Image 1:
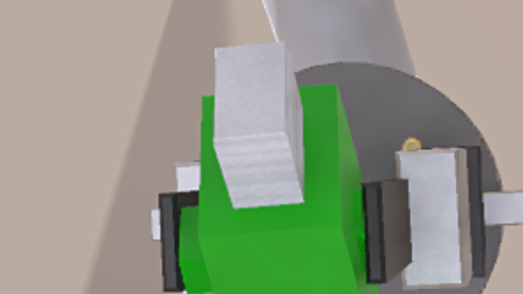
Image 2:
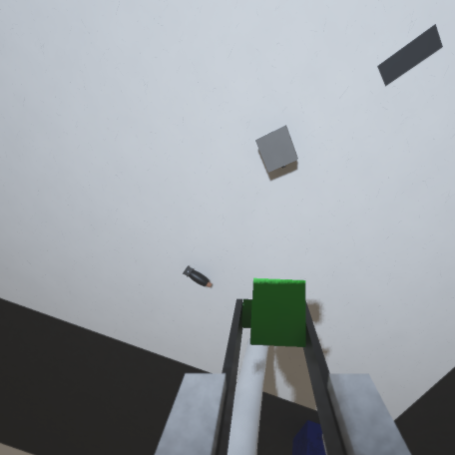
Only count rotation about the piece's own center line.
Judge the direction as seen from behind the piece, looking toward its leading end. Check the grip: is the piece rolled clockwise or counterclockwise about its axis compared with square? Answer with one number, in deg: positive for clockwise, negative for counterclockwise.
2.4
